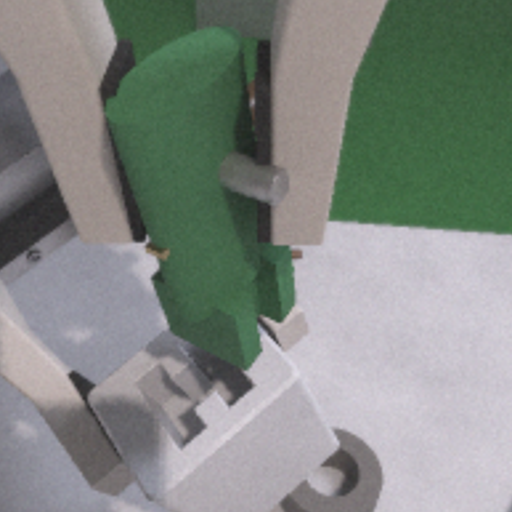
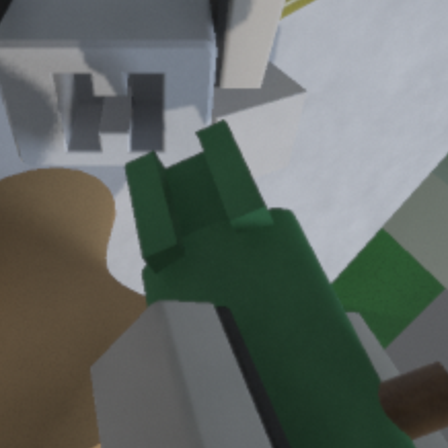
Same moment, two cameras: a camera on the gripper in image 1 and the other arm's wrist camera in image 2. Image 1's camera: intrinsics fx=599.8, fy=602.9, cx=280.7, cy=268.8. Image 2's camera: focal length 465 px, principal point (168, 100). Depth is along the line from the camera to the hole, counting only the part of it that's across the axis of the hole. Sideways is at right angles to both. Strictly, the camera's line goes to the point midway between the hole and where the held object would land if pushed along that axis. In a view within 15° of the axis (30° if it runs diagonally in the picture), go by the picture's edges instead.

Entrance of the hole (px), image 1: (192, 383)
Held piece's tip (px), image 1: (235, 320)
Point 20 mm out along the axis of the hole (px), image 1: (156, 347)
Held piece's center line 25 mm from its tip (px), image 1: (216, 241)
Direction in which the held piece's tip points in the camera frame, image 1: [0.08, 0.65, 0.76]
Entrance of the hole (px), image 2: (111, 116)
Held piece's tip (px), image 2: (191, 171)
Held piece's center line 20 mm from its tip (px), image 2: (224, 265)
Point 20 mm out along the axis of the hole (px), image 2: (100, 193)
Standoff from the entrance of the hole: 12.8 mm
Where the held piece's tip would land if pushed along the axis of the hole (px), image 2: (189, 124)
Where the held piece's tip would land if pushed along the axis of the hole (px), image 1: (251, 345)
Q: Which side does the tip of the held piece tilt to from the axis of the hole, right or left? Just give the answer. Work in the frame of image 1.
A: Left
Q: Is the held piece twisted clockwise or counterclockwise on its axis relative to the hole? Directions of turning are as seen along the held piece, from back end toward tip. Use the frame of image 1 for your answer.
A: Counterclockwise
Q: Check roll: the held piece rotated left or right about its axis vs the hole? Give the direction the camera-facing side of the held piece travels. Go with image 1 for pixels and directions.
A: Right
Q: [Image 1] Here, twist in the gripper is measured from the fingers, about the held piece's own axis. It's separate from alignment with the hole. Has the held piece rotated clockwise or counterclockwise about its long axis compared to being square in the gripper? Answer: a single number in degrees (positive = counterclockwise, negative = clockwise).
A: -31
